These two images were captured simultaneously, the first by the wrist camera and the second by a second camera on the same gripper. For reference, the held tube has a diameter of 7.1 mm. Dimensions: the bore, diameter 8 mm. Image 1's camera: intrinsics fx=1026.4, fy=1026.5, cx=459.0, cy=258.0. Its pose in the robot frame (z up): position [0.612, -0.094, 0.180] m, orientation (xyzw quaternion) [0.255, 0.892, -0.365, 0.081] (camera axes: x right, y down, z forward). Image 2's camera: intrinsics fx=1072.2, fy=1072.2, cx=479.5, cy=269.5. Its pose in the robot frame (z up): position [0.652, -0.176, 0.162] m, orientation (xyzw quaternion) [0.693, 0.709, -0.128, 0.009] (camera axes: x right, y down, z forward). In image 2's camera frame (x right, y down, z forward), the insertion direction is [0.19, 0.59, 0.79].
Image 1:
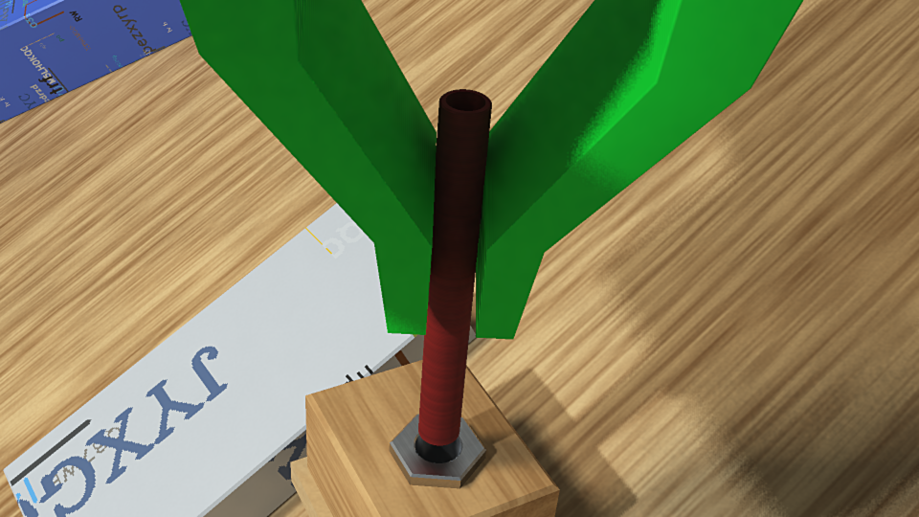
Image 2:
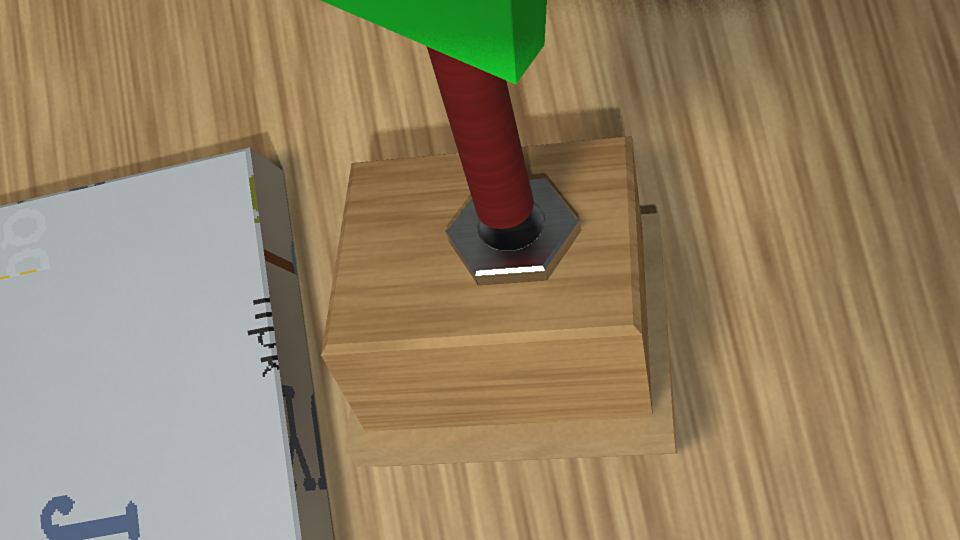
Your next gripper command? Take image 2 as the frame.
It's lined up and straight, so push it straight in.
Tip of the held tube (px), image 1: (438, 430)
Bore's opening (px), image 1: (438, 444)
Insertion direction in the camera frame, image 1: [-0.07, 0.80, 0.60]
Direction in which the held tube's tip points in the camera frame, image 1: [-0.07, 0.79, 0.60]
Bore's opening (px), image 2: (511, 223)
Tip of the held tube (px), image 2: (504, 205)
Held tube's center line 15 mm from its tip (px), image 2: (481, 119)
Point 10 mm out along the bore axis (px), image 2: (496, 169)
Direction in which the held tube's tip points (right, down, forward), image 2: [0.19, 0.59, 0.79]
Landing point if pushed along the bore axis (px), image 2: (509, 223)
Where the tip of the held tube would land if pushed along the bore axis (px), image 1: (437, 443)
